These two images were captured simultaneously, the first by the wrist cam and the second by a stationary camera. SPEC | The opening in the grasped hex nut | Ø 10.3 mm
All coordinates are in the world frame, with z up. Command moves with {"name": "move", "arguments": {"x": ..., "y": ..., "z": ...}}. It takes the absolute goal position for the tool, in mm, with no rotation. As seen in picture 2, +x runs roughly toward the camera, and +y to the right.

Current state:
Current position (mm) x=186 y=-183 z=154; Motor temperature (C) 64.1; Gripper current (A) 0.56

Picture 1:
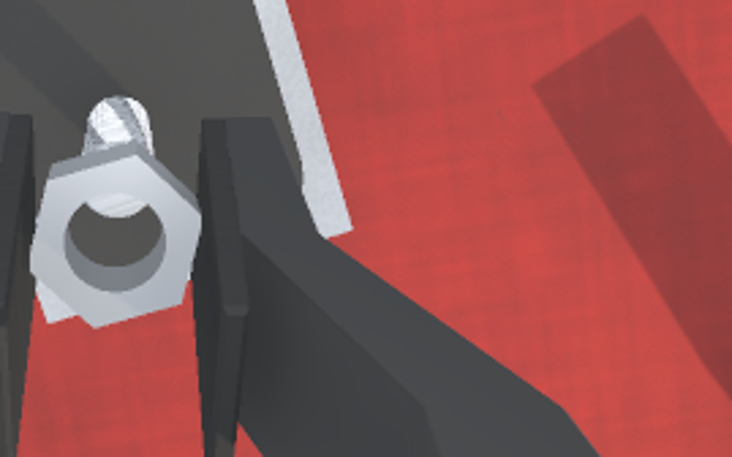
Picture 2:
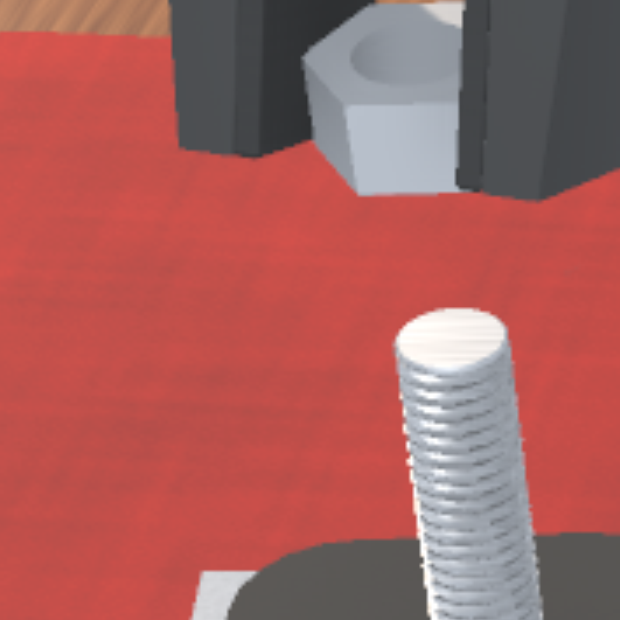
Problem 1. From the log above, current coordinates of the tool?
x=186 y=-183 z=154
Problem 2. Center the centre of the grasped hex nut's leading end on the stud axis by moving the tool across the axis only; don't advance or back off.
{"name": "move", "arguments": {"x": 186, "y": -183, "z": 154}}
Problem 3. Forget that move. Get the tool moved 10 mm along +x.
{"name": "move", "arguments": {"x": 196, "y": -183, "z": 154}}
